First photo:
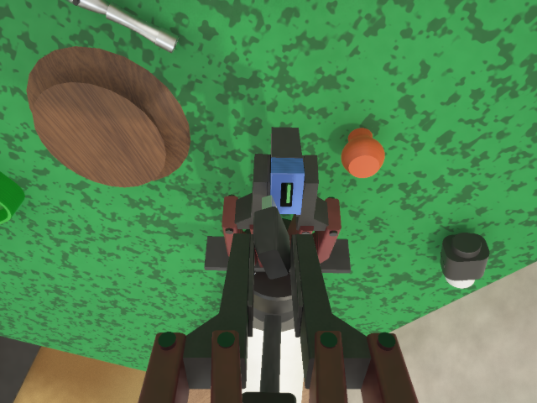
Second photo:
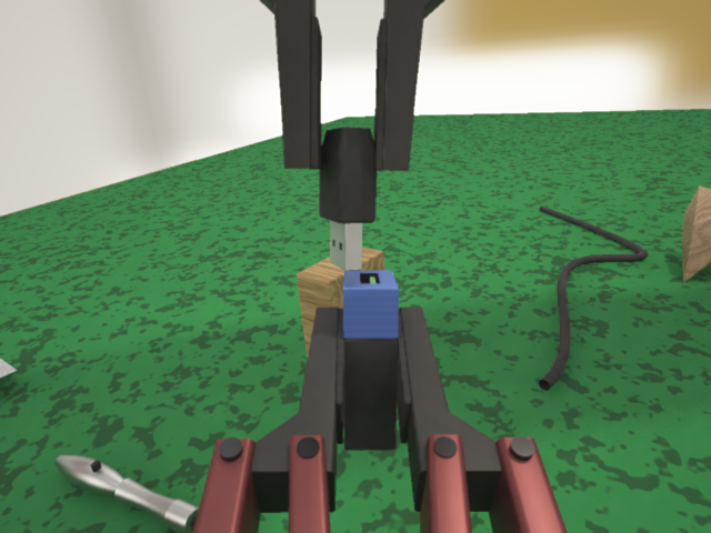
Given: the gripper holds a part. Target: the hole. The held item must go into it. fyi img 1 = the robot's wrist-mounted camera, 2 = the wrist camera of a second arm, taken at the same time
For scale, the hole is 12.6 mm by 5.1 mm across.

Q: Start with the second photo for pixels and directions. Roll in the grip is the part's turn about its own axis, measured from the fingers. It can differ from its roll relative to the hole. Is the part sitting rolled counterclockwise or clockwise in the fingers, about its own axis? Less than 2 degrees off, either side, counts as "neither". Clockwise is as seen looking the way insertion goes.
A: counterclockwise
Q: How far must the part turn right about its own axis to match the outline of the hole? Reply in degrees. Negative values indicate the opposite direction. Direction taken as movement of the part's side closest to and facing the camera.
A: -21
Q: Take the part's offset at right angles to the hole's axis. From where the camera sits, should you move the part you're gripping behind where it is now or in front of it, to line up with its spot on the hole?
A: Behind
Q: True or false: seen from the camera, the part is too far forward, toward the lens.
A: True
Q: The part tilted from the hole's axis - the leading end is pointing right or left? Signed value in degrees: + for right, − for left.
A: -1
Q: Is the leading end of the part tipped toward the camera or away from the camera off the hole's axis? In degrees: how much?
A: 0 degrees
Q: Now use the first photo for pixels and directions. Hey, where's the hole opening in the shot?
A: (286, 194)
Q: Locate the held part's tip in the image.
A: (271, 206)
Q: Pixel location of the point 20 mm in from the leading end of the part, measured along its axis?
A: (272, 238)
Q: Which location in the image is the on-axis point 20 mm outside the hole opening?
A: (288, 225)
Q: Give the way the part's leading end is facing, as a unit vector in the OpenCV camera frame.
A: [-0.01, -0.60, 0.80]
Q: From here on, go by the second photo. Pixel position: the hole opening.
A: (369, 278)
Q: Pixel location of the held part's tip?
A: (345, 266)
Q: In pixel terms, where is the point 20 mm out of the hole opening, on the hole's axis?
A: (370, 202)
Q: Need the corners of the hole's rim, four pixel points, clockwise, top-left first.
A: (359, 273), (377, 273), (380, 283), (360, 283)
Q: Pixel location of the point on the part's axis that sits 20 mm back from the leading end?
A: (346, 187)
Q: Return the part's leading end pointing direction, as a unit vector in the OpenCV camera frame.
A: [-0.02, 0.98, 0.21]
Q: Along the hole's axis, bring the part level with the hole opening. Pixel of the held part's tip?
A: (345, 281)
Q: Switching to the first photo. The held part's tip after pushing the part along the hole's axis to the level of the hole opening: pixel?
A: (271, 201)
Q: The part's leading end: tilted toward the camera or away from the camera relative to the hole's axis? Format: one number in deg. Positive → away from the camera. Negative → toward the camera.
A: 0
